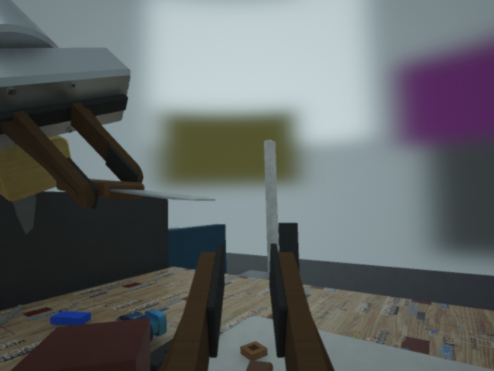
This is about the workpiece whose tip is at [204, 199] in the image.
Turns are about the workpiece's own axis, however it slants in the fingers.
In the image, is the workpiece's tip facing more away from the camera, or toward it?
Toward
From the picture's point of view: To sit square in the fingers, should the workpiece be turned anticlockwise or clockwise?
Anticlockwise
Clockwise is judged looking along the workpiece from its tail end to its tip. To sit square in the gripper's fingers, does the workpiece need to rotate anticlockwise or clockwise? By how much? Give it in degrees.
Clockwise, 23°
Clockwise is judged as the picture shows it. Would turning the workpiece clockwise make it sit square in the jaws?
No
